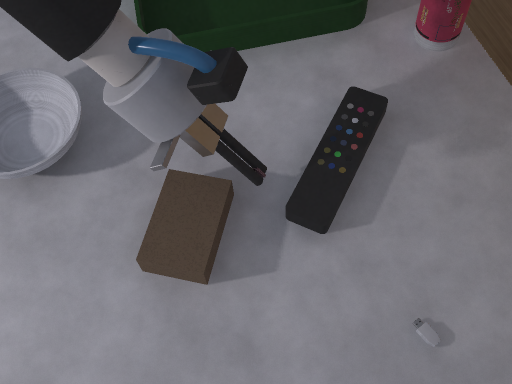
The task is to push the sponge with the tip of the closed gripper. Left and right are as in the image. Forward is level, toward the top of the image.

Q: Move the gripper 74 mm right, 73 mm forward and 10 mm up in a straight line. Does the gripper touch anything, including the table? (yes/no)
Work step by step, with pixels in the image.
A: Path of the gripper's tip: (262, 176) to (330, 112)
Height above the table: 20 mm to 30 mm
Nothing is in the way.
Answer: no
